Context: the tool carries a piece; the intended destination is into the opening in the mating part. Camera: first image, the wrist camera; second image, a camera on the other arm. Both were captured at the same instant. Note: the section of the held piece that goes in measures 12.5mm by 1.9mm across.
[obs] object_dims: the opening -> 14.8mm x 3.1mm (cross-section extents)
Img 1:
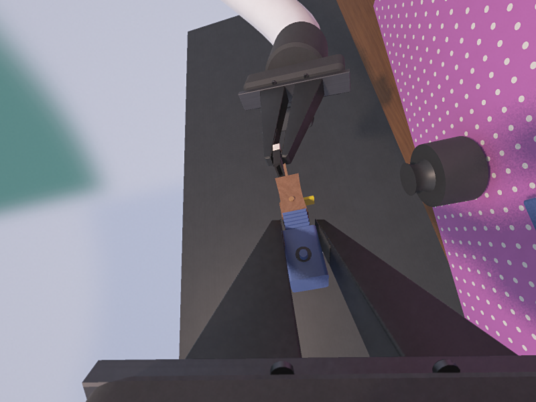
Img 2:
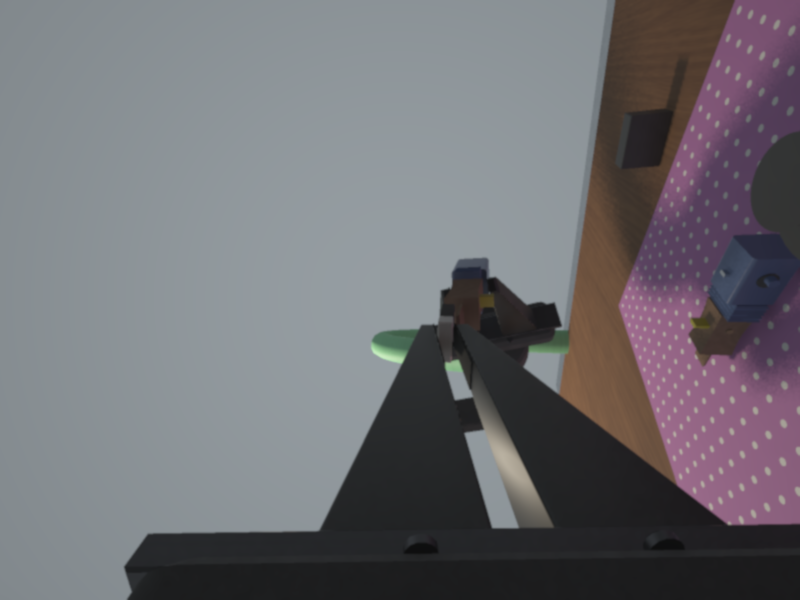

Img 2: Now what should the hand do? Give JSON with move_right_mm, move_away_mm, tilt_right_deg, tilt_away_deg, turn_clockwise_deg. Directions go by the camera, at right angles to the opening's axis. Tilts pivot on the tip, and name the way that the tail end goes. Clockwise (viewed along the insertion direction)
{"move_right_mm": -4.9, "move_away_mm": -1.9, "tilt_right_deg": -5, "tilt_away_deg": 3, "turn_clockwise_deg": -6}
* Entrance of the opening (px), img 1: (279, 171)
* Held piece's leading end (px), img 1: (285, 168)
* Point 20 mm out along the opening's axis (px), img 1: (280, 190)
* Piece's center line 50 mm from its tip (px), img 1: (296, 223)
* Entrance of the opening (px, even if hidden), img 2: (447, 322)
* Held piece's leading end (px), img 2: (458, 326)
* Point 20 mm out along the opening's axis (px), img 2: (450, 308)
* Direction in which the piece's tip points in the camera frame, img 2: [-0.27, 0.33, -0.91]
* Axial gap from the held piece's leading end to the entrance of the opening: 0 mm
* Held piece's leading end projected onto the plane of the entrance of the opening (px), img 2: (458, 327)
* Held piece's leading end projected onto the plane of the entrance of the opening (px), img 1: (285, 168)
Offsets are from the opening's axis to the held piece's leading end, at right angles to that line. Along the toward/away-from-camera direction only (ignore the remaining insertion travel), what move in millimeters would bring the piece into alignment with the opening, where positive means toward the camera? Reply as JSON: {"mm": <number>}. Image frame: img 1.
{"mm": -3}
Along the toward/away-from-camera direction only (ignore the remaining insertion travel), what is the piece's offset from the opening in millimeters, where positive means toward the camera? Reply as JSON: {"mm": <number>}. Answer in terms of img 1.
{"mm": 3}
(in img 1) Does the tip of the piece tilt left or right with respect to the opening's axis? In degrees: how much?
Left, 6°
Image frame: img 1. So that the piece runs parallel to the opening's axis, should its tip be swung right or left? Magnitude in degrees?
Right, 6°
